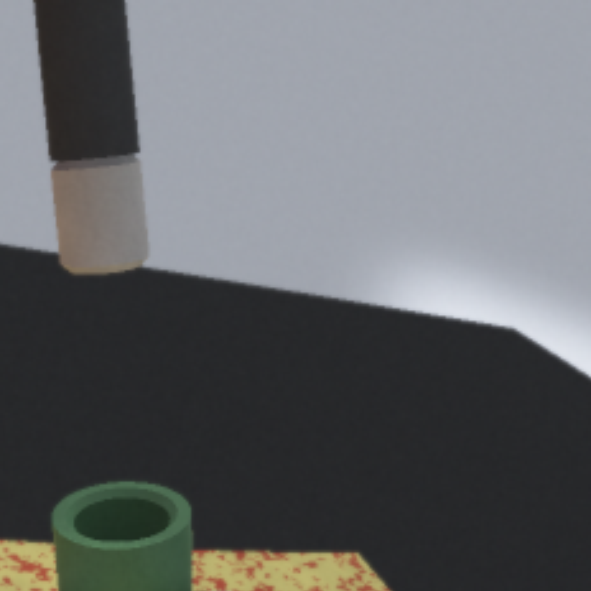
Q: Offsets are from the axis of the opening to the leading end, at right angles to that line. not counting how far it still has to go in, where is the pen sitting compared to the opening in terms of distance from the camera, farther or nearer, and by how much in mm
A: farther, 2.9 mm
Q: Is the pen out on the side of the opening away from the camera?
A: Yes
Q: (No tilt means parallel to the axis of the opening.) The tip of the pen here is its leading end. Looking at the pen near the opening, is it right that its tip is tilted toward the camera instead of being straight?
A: Yes
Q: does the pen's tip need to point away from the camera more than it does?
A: yes
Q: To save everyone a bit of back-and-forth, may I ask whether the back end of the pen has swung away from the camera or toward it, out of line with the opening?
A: Away
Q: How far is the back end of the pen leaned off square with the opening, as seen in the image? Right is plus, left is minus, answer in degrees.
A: -3°
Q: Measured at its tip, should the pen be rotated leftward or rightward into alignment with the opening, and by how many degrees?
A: Leftward, 3°
